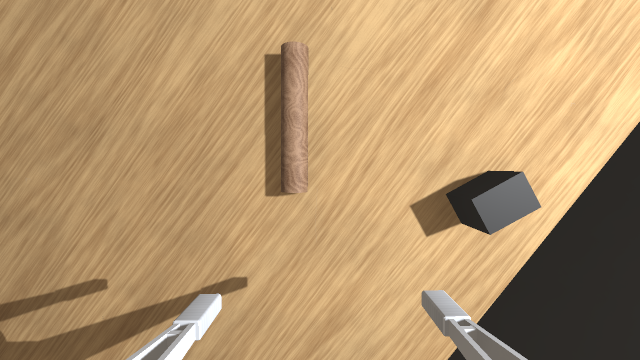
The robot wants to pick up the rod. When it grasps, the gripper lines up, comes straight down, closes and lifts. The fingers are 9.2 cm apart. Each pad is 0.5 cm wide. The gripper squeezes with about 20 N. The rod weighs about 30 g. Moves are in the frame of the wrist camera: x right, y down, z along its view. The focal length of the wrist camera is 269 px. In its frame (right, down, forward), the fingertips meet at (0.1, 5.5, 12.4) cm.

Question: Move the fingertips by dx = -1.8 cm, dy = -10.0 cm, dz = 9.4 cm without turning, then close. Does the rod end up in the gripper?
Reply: No.

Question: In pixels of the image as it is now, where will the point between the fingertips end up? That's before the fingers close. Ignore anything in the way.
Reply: (299, 124)

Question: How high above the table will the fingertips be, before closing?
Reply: 2.2 cm
